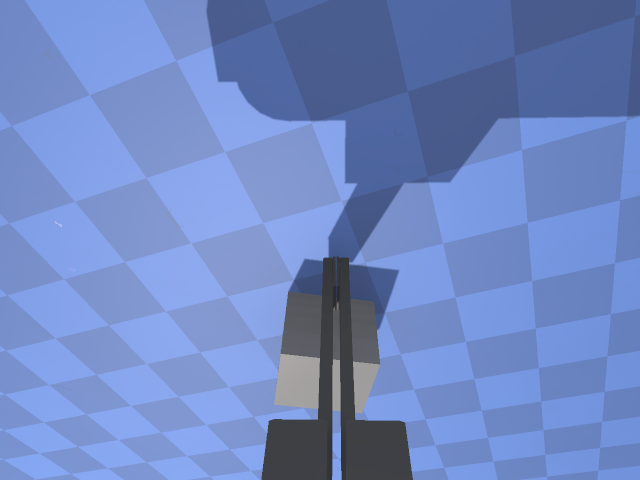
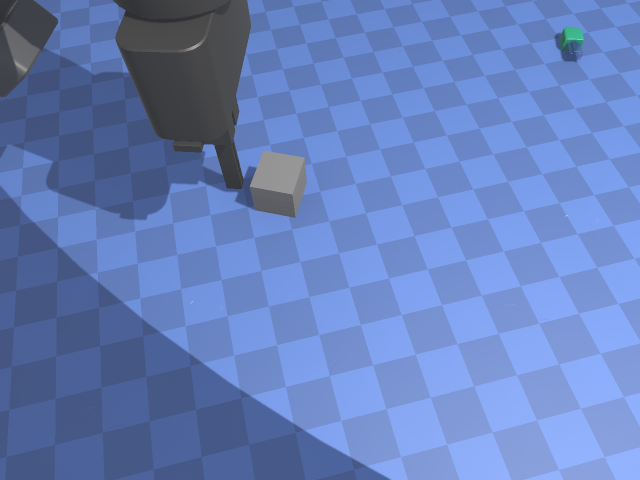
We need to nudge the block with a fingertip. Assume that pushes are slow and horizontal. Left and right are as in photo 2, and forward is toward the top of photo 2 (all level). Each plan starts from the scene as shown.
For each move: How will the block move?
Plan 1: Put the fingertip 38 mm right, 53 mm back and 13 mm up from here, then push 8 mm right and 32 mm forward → It slides, and turns counterclockwise by about 20° (seen from above).
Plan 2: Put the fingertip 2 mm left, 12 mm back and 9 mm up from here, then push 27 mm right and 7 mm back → It slides, and turns counterclockwise by about 25° (seen from above).
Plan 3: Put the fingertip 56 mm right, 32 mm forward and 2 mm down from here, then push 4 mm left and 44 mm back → It slides, and turns clockwise by about 40° (seen from above).
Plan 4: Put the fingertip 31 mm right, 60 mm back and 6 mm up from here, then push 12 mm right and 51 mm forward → It slides, and turns counterclockwise by about 25° (seen from above).
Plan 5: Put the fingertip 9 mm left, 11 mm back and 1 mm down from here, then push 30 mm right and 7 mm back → It slides, and turns counterclockwise by about 20° (seen from above).
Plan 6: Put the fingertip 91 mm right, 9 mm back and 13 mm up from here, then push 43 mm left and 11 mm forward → It slides, and turns counterclockwise by about 20° (seen from above).
